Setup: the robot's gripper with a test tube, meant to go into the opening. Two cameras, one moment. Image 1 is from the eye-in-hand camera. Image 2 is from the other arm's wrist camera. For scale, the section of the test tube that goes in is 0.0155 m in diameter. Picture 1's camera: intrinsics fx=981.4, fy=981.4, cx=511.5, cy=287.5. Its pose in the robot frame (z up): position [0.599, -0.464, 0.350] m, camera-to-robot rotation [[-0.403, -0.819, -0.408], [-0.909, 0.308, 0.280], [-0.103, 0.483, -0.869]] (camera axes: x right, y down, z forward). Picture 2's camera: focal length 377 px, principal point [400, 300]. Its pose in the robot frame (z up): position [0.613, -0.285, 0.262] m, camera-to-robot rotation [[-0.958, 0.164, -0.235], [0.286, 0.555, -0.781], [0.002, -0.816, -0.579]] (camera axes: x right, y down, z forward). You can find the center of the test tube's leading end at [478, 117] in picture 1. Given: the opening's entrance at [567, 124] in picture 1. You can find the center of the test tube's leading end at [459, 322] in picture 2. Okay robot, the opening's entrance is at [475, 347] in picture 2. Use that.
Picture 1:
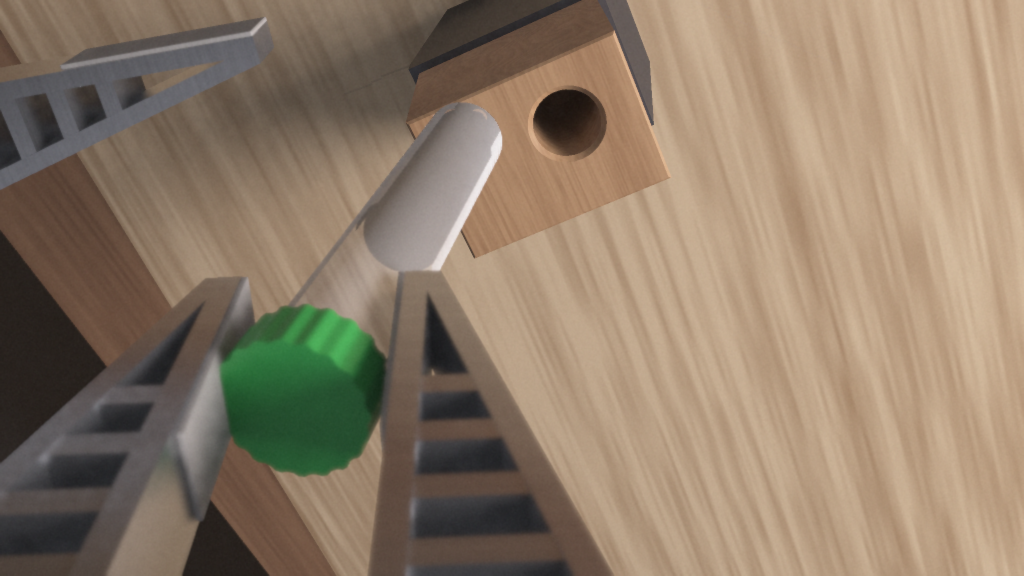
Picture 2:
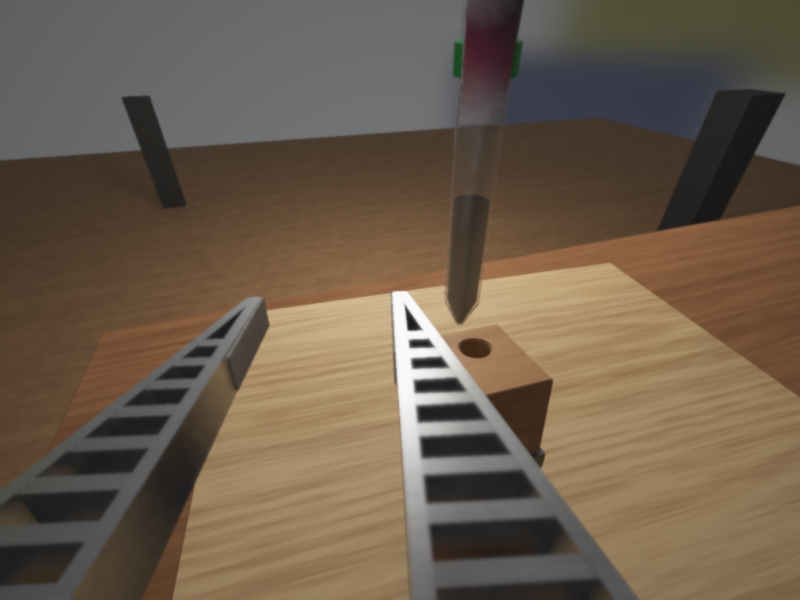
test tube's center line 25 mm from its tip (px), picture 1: [452, 158]
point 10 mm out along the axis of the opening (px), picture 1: [570, 136]
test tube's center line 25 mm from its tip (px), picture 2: [463, 279]
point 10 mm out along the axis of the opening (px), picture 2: [476, 332]
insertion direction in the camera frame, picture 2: [0.04, 0.88, 0.47]
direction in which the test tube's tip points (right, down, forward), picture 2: [0.02, 0.78, 0.63]
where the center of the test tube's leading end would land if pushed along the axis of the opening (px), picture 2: [457, 371]
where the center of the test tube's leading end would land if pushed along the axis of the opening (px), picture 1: [479, 84]

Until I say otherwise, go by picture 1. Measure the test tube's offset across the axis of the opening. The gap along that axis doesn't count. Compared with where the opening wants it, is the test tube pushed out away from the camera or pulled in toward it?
Pulled in

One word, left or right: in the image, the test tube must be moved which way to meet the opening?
right

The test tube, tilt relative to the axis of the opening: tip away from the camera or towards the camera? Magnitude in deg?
1° towards

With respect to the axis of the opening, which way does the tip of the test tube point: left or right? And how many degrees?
11° right

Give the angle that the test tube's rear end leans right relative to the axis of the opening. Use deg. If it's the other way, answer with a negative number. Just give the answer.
-11

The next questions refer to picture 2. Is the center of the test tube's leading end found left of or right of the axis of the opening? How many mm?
8.8 mm left

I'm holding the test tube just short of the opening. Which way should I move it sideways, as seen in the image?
Right.

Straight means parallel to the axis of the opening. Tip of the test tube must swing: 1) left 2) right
2

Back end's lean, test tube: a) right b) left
a
